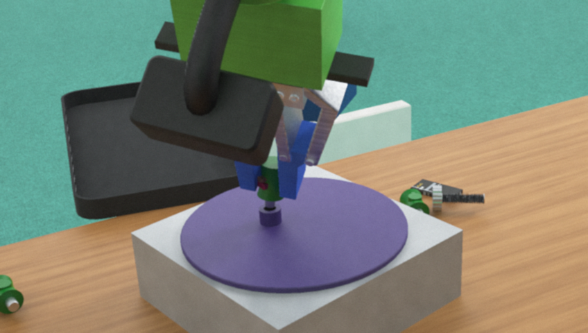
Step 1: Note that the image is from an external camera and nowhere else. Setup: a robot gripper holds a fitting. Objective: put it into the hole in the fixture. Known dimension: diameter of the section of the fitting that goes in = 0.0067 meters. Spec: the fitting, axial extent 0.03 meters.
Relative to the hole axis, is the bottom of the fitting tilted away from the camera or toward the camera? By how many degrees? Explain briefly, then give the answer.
Bottom at (269,205)
20 mm back along its center line: (272,176)
If it were straight, that would be at (267,175)
The difference has a component of 0.6 px toward the camera
At about 0.71 px/mm, that's 0.6 / 0.71 = 0.8 mm
Its upper end leans asin(0.8 / 20) = 2° that way, so its bottom points away from the camera
Answer: Away, 2°
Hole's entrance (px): (269,208)
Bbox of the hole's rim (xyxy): [263, 205, 276, 211]
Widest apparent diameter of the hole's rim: 12 px
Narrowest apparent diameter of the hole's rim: 6 px
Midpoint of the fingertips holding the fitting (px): (273,178)
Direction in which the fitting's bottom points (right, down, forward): [-0.10, 0.89, 0.45]
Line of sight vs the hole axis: 63°
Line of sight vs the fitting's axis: 61°
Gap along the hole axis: 1.8 mm
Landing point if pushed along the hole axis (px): (270,207)
